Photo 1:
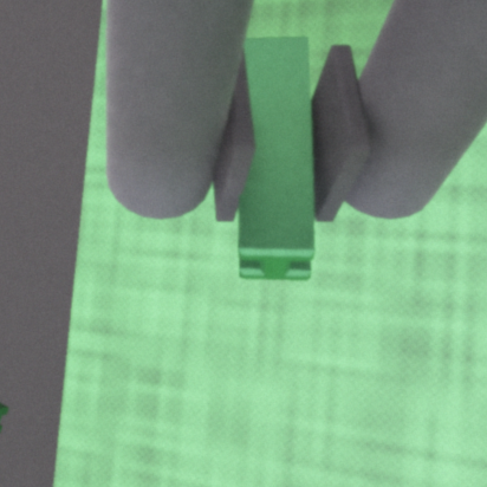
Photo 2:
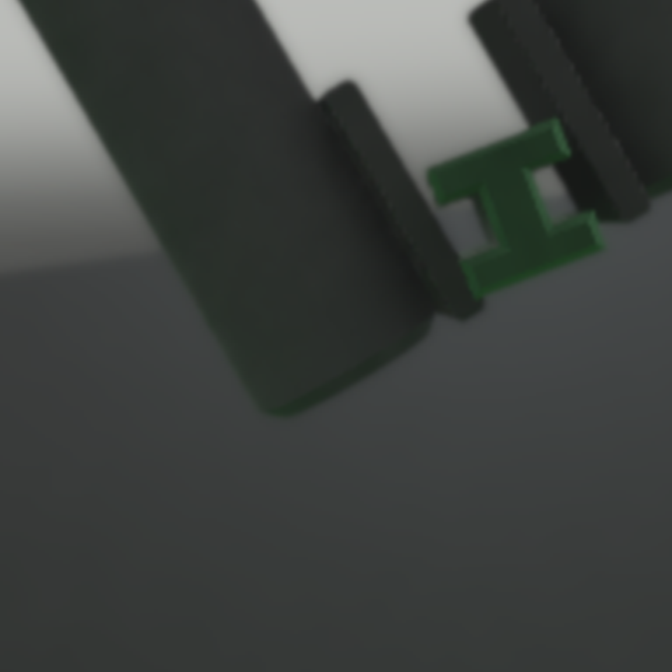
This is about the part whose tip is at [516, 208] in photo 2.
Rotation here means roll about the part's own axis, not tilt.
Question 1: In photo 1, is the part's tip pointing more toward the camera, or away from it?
Away

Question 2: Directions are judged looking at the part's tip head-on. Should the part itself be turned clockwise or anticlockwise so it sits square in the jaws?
Anticlockwise
